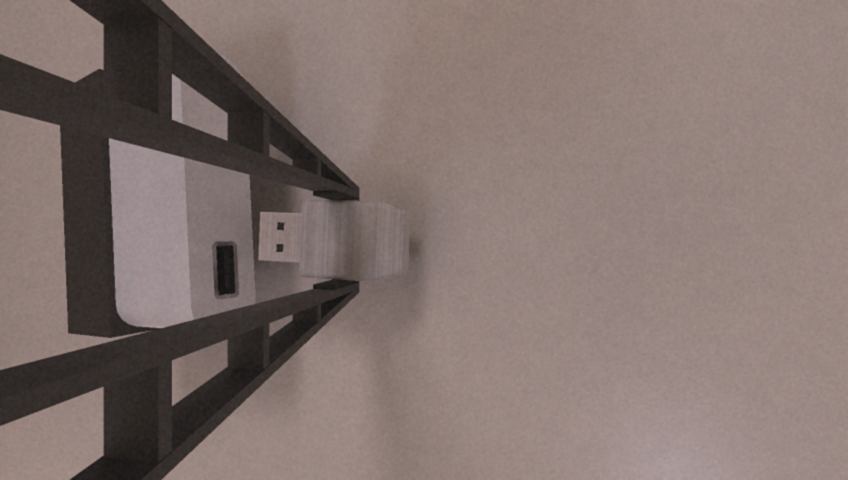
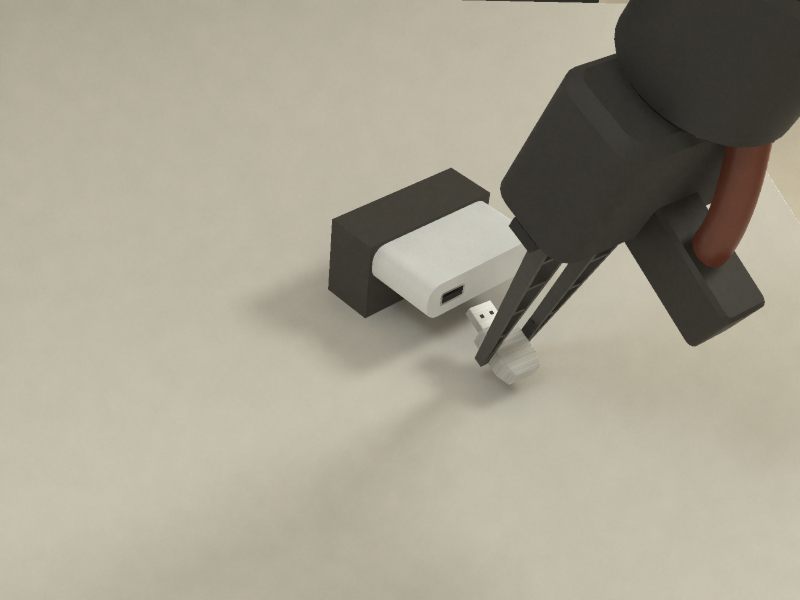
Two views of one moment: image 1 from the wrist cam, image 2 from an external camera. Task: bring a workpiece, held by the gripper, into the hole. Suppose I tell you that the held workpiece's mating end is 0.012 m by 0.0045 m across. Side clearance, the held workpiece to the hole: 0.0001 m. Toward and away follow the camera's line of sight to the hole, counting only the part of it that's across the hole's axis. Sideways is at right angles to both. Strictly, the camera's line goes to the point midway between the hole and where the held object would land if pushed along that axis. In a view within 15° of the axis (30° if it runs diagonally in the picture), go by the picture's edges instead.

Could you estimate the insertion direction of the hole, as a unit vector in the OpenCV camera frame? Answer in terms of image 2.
[-0.67, -0.50, 0.55]
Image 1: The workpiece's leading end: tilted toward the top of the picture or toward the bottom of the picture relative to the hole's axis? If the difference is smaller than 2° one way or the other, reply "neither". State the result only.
Up
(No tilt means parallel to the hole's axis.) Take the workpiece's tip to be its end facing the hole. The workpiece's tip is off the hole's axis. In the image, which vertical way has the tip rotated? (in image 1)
Up
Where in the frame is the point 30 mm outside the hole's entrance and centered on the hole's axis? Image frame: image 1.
(313, 265)
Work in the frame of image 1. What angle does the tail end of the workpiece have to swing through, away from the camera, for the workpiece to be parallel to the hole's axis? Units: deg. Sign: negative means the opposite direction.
-21
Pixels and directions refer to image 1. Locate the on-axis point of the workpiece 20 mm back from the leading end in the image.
(339, 239)
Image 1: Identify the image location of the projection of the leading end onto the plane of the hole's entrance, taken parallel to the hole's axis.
(242, 238)
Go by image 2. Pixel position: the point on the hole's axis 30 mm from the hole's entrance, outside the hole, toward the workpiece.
(502, 330)
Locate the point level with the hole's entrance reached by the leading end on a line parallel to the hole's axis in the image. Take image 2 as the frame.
(464, 297)
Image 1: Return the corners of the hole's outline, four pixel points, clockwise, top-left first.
(215, 245), (233, 245), (235, 293), (218, 295)
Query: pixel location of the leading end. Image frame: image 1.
(263, 236)
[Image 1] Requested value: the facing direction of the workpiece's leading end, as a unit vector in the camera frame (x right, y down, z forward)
[-0.99, -0.04, 0.17]
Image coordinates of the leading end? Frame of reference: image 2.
(477, 306)
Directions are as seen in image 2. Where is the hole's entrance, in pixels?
(452, 294)
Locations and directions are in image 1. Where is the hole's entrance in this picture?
(225, 269)
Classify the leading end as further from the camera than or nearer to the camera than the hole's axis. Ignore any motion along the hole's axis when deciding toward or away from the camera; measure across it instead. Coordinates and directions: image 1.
Further
